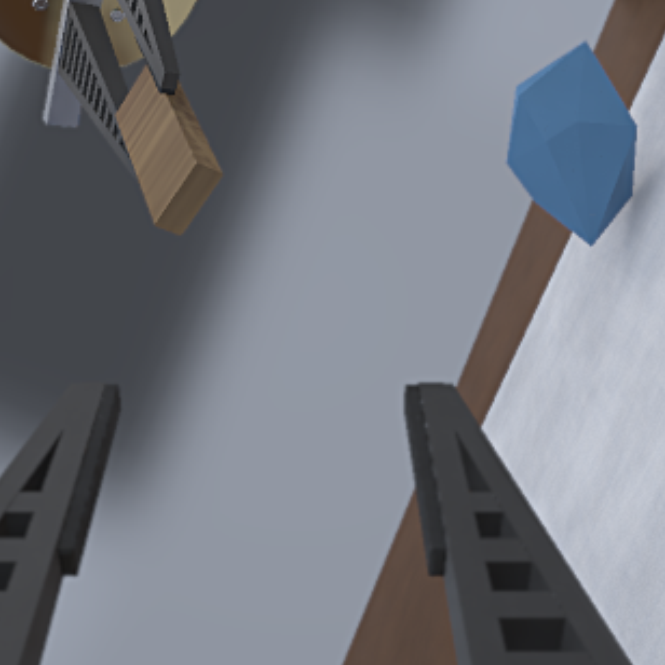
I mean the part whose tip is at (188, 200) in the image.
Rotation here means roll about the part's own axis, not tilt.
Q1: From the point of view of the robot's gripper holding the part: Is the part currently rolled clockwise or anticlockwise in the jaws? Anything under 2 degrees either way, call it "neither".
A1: Anticlockwise
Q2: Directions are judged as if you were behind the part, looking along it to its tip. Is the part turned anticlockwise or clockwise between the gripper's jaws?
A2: Anticlockwise
